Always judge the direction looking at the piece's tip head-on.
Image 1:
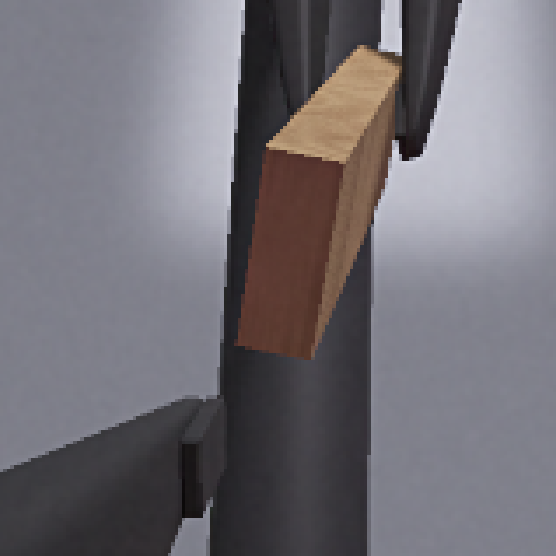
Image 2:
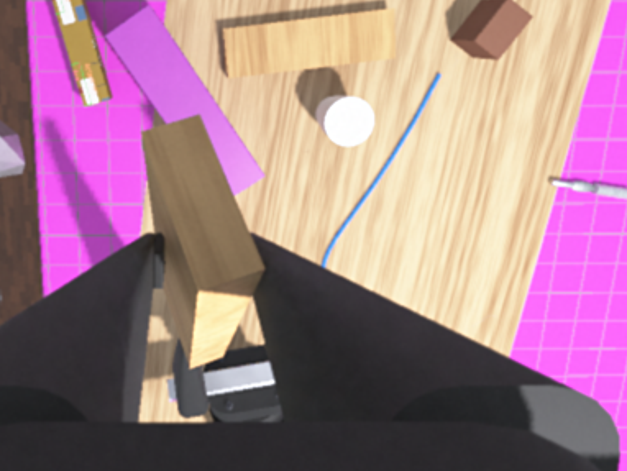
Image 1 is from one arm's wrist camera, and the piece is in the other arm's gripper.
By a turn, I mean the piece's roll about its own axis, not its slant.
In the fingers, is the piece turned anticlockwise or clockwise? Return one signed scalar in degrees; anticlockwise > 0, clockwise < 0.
-19
